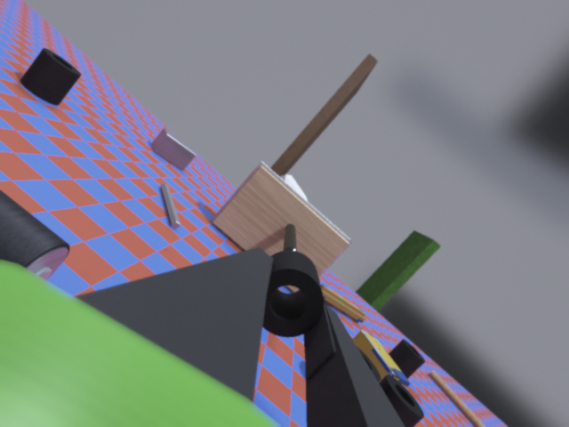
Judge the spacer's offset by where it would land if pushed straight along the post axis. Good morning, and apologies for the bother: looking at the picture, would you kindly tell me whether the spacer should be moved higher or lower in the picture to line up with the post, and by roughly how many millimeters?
Lower, by 1 mm

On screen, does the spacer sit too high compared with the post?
Yes
